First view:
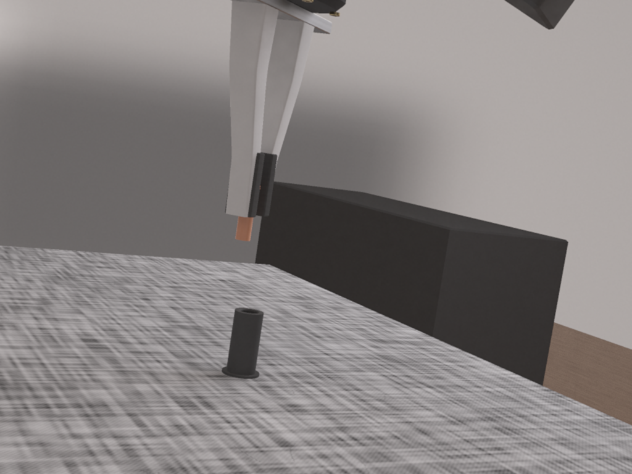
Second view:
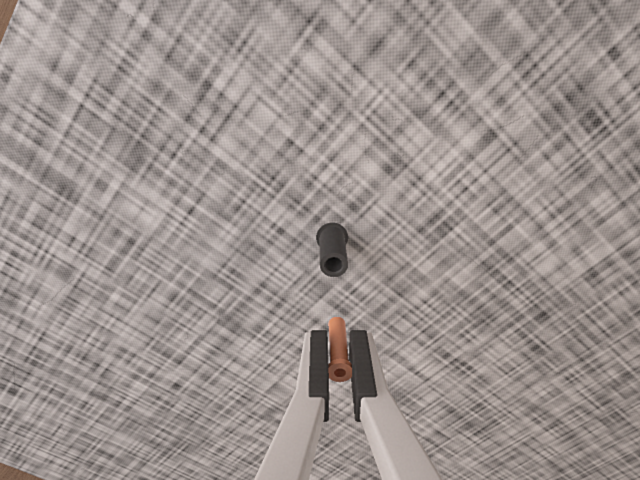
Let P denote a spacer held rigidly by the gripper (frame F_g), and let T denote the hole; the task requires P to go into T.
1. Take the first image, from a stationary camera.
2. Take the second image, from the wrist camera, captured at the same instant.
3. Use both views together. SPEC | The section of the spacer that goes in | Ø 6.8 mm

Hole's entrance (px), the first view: (249, 311)
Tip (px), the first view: (242, 239)
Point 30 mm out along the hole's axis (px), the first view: (258, 246)
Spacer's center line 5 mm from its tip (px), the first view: (244, 228)
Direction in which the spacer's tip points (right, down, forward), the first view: [-0.15, 0.98, 0.10]
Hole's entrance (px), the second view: (333, 265)
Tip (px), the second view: (337, 323)
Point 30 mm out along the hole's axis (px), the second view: (336, 304)
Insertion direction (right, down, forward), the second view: [0.00, -0.46, 0.89]
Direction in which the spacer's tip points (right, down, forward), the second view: [0.00, -0.46, 0.89]
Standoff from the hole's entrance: 31.8 mm
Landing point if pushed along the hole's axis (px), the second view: (334, 279)
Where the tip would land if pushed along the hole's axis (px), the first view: (233, 307)
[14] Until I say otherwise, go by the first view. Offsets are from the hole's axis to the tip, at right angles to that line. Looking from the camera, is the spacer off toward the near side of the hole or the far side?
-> Far side
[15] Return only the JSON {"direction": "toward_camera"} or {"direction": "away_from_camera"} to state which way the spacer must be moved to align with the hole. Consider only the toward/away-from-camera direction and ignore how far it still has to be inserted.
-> {"direction": "toward_camera"}
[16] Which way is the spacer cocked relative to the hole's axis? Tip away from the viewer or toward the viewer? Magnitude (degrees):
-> 0.0°
